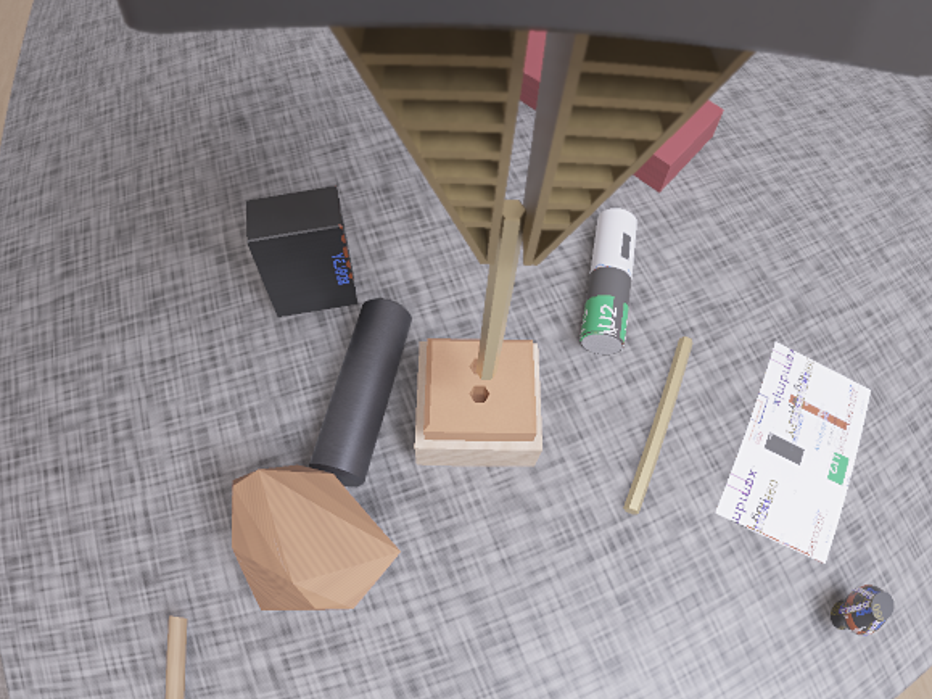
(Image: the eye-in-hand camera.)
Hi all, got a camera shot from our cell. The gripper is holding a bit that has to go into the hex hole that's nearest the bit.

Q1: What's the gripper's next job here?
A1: Shift the bit 1.1 mm left and 2.6 mm away from the camera. Then push it straight in.
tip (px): (486, 372)
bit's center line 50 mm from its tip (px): (500, 286)
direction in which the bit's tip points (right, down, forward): [-0.02, 0.58, 0.81]
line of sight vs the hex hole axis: 22°
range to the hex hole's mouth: 22.2 cm
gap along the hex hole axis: 24.4 mm
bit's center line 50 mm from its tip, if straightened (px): (500, 286)
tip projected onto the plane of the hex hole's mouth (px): (481, 401)
